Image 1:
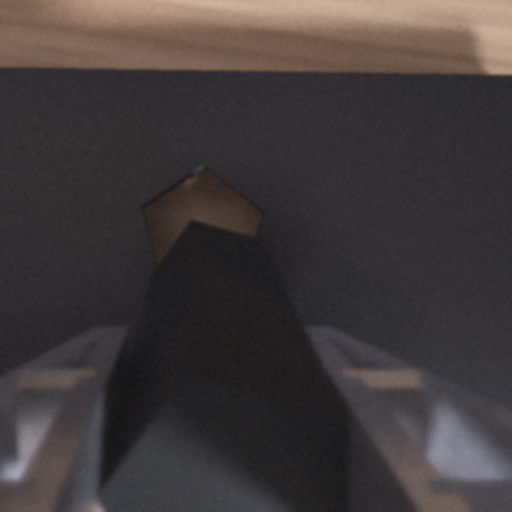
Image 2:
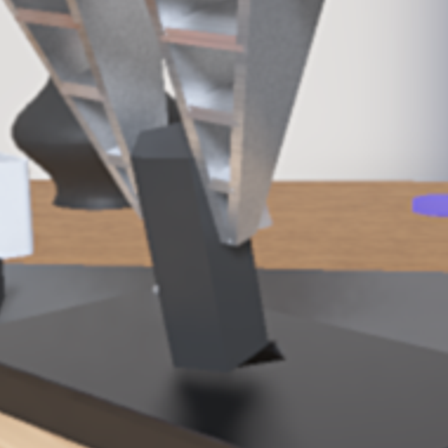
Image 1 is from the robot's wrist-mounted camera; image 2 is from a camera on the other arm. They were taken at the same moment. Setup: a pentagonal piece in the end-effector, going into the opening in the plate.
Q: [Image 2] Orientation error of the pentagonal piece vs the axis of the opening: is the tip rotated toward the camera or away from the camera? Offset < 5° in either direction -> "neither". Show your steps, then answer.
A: If it were straight, the pentagonal piece would be seen about 74° from end-on
It's seen about 59° from end-on
Its tail end leans 74 - 59 = 15° toward the camera, so its tip points away from the camera
=> away
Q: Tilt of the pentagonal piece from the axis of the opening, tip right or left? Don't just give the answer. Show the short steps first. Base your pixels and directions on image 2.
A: Tip at (217, 347)
30 mm back along its center line: (195, 225)
If it were straight, that would be at (214, 212)
The difference has a component of 19.5 px left
At about 4.73 px/mm, that's 19.5 / 4.73 = 4.1 mm
Its tail end leans asin(4.1 / 30) = 8° that way, so its tip points right
=> right
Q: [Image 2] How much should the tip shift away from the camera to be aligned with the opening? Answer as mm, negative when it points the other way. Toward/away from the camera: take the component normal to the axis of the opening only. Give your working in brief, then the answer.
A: Tip at (217, 347), opening at (236, 352)
Gap along the axis ≈ 3.5 mm
Pushed straight in, it lands at (218, 362)
Its miss has a component of 9.7 px toward the camera
Scale that way ≈ 1.31 px/mm
Offset = 9.7 / 1.31 = 7.4 mm
=> 7.4
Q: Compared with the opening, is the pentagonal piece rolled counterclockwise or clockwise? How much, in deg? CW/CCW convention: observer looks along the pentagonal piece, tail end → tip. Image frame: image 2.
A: 21° counterclockwise
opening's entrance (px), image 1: (201, 230)
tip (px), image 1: (211, 276)
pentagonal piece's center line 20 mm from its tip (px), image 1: (217, 326)
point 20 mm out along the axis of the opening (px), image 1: (192, 228)
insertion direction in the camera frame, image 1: [0.08, 0.14, 0.99]
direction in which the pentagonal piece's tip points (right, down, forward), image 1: [0.00, -0.14, 0.99]
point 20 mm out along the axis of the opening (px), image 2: (235, 266)
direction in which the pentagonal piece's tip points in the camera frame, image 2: [0.17, 0.87, 0.46]
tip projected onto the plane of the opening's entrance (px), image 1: (212, 274)
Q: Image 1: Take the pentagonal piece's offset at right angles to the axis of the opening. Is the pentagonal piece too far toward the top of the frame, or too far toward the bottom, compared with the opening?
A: Too far toward the bottom
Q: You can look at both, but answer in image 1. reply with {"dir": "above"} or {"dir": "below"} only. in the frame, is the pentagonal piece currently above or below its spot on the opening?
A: {"dir": "below"}
